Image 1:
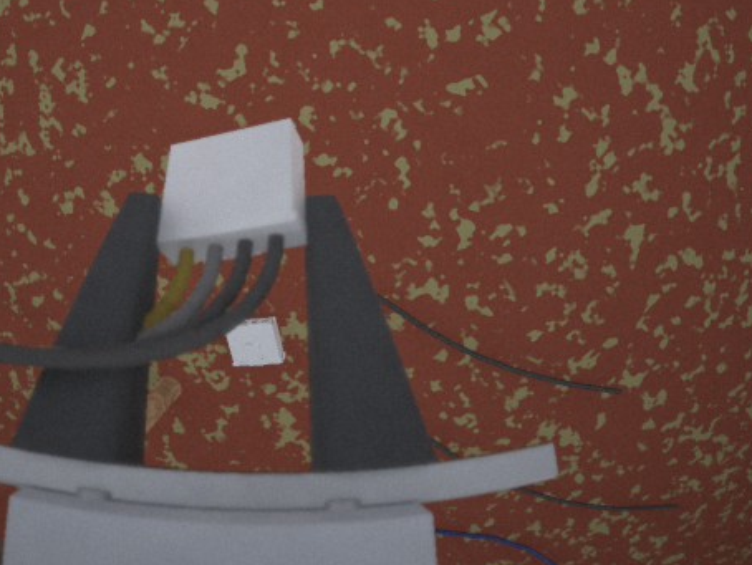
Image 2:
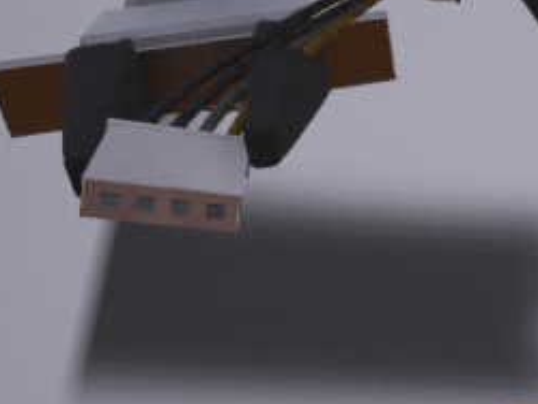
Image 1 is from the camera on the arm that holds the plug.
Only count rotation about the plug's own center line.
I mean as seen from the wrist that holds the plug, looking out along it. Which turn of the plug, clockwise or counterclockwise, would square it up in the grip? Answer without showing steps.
clockwise

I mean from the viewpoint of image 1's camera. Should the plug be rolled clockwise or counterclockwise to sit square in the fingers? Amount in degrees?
clockwise, 20 degrees

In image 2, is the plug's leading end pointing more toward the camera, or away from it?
toward

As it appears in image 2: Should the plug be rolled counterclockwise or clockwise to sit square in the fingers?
counterclockwise
